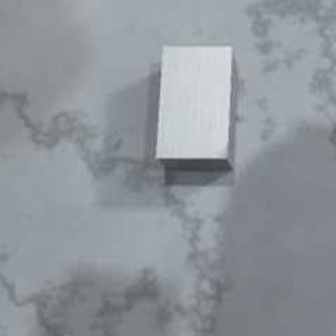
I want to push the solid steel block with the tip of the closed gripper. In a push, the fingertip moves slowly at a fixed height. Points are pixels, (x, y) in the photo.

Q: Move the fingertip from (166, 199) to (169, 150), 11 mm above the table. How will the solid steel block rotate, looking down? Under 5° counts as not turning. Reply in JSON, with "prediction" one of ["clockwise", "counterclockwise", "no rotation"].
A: {"prediction": "clockwise"}

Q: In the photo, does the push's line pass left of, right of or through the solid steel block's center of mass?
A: Left of it

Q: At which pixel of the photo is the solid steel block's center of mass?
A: (198, 109)

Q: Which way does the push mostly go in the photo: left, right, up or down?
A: up
